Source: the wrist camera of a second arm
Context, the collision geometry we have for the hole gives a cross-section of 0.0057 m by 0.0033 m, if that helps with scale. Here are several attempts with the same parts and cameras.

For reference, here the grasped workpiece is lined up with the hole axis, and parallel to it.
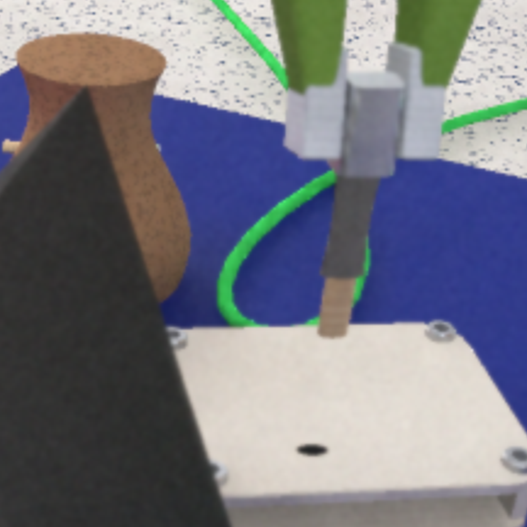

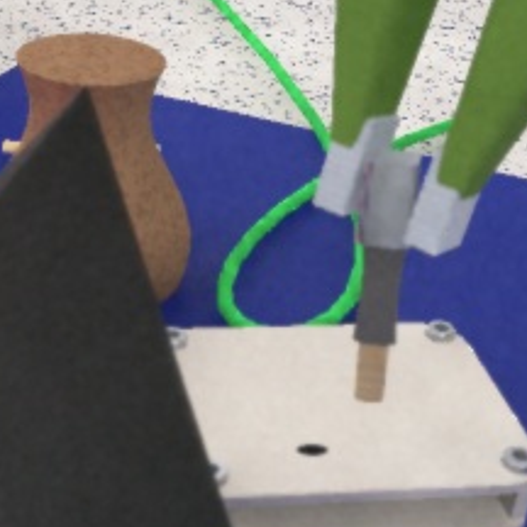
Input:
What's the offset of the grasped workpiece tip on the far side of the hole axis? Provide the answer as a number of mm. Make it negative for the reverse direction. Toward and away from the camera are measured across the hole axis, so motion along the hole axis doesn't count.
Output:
2.5
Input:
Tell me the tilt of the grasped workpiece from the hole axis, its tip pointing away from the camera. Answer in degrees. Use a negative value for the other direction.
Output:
-3
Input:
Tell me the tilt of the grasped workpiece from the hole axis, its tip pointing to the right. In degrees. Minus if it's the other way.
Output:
4
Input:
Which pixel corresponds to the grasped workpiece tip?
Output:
(368, 398)
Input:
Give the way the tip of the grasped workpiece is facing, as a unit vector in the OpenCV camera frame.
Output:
[0.00, 0.84, 0.54]
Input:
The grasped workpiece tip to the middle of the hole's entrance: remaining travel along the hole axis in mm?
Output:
11.5 mm

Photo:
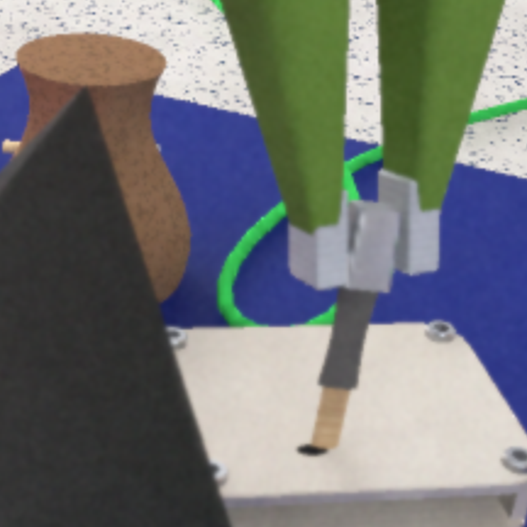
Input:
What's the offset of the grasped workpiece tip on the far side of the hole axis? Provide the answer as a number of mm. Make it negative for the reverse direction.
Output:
1.2
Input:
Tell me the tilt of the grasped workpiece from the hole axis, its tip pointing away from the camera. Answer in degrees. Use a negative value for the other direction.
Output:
-15
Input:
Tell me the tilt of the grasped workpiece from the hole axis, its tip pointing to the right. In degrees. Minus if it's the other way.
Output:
-2
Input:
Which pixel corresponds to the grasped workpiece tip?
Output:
(324, 445)
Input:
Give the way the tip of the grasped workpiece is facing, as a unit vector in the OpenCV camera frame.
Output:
[-0.15, 0.91, 0.38]
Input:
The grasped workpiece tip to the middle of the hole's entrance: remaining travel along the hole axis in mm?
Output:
0.6 mm

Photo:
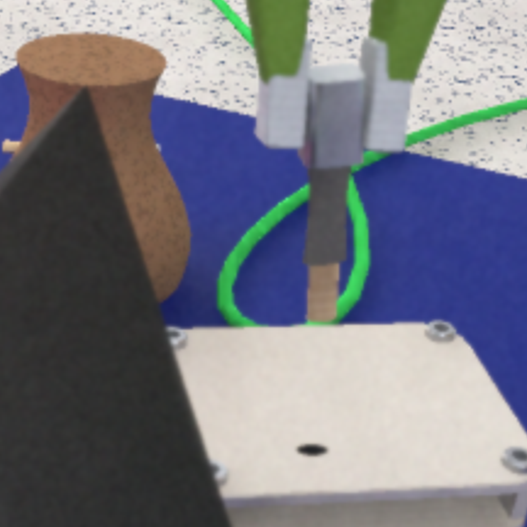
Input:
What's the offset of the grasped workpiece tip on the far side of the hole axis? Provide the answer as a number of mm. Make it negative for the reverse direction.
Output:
6.9
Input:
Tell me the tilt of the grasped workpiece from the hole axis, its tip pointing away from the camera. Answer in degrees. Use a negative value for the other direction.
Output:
3
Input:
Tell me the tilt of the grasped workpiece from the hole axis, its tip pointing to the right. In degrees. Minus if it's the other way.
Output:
5
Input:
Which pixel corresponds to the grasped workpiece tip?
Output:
(321, 318)
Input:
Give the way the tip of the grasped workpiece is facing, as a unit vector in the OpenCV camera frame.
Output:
[0.03, 0.78, 0.62]
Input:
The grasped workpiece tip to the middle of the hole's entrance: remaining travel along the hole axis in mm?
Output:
23.7 mm

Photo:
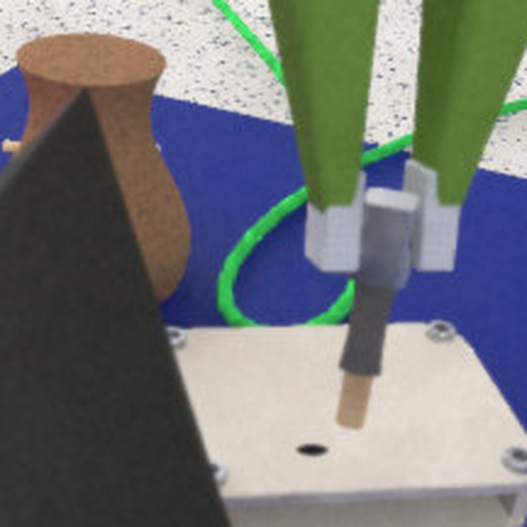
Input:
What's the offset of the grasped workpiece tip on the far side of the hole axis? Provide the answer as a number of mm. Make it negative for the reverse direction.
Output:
2.7
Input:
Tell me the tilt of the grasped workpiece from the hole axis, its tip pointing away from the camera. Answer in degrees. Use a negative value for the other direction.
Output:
0
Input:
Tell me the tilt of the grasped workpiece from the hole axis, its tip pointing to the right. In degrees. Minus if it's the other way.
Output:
0
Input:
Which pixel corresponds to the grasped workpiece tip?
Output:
(349, 424)
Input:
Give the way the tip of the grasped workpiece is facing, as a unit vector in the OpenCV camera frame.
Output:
[-0.06, 0.80, 0.60]
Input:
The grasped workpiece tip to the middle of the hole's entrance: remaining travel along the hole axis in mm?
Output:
5.2 mm

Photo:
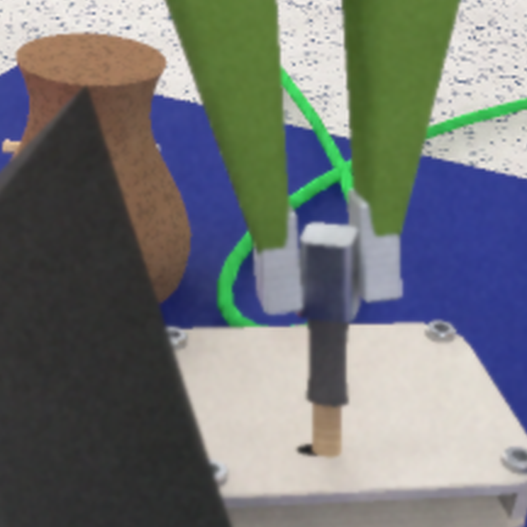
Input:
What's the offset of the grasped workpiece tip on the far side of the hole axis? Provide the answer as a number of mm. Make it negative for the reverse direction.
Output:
-0.9
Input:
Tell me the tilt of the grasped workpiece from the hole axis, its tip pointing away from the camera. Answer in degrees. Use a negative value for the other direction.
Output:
3
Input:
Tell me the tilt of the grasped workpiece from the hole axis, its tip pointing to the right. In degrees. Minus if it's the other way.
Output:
7
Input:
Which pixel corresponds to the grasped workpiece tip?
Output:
(326, 452)
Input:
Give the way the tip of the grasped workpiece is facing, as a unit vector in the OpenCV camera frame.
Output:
[0.07, 0.78, 0.62]
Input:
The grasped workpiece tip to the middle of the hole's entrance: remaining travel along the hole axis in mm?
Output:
0.7 mm

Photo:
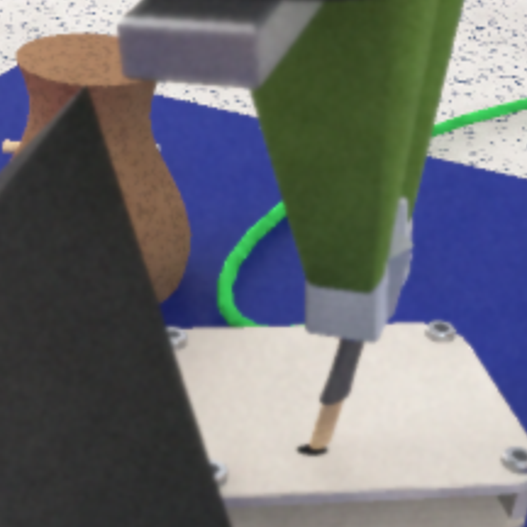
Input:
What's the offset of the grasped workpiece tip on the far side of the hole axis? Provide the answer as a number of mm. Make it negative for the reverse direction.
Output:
-0.4
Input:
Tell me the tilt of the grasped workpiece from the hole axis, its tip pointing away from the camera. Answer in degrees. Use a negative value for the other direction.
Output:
8
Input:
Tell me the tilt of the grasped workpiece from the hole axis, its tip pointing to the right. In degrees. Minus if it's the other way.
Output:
-6
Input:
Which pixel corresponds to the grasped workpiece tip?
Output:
(320, 441)
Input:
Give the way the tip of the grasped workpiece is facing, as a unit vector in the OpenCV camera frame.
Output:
[-0.14, 0.70, 0.70]
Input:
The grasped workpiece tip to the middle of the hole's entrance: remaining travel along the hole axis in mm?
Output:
2.5 mm

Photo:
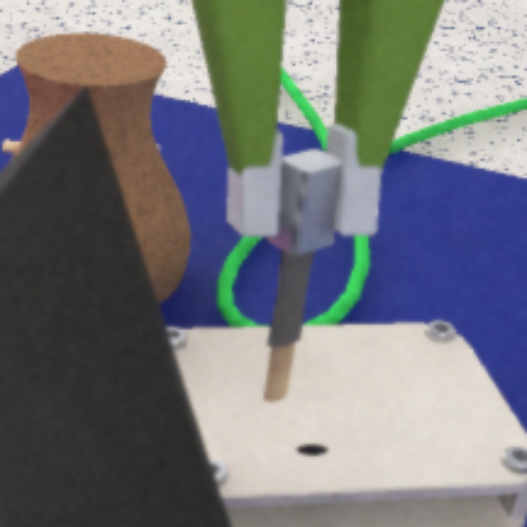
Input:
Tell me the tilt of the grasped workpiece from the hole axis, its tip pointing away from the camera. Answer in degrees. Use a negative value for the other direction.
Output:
-1
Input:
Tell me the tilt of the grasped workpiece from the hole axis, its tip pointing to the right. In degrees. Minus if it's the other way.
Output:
-1
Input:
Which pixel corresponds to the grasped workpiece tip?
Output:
(275, 396)
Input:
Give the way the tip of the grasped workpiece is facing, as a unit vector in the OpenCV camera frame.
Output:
[-0.08, 0.81, 0.58]
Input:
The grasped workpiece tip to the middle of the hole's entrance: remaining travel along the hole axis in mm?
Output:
10.6 mm
